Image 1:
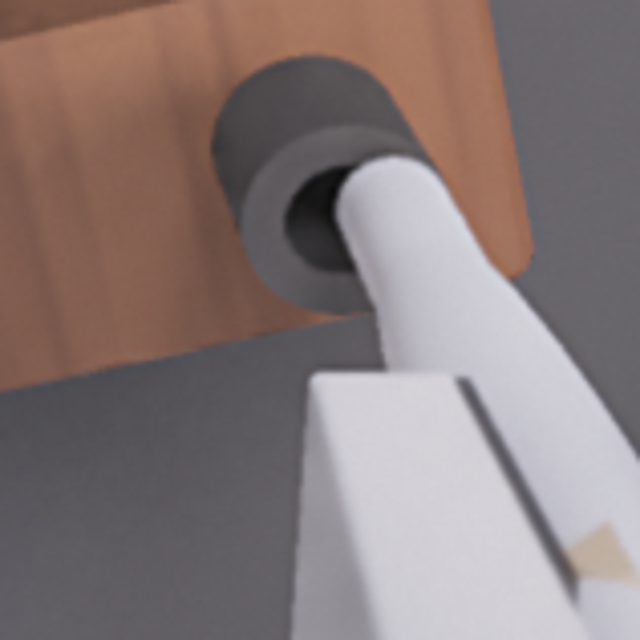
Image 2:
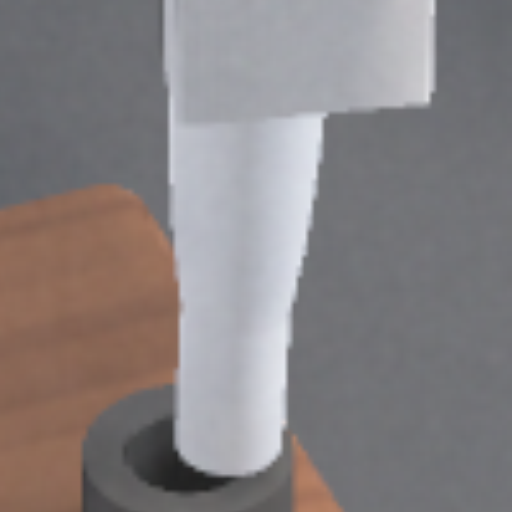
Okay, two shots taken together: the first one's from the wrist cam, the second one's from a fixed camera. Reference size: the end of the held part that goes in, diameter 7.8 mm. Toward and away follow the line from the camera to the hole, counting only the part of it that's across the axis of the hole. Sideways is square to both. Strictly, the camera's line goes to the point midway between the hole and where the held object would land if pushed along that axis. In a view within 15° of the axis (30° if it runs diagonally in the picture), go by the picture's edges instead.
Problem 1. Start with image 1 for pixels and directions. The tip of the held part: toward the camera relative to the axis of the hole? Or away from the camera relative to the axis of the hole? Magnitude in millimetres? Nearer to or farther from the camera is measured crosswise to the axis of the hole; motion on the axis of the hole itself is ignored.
Toward, 1.1 mm
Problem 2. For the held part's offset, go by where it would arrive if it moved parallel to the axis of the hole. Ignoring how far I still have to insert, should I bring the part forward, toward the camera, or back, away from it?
I should bring it back.
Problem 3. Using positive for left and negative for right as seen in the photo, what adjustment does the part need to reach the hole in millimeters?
+3.4 mm
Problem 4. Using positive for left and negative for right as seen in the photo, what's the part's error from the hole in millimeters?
-3.4 mm
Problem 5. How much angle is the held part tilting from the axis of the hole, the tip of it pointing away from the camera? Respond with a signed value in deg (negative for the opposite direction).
4.1
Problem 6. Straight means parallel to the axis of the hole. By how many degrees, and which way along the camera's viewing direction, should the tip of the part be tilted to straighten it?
4.1° toward the camera
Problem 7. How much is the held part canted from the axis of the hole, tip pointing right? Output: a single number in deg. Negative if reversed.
1.2
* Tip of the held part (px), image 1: (391, 206)
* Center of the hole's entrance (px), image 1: (346, 221)
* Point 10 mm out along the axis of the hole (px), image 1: (384, 297)
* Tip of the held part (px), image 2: (228, 445)
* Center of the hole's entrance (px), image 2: (188, 451)
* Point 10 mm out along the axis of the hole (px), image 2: (187, 345)
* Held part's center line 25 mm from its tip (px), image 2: (243, 159)
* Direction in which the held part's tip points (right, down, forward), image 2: [-0.06, 0.82, 0.57]
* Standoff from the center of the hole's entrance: 2.4 mm
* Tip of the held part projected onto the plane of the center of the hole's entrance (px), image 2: (228, 470)
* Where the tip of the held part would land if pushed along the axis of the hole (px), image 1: (382, 190)
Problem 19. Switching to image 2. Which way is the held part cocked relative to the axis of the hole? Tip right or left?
Left
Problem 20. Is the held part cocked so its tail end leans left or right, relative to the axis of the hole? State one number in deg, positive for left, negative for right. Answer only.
-2.6
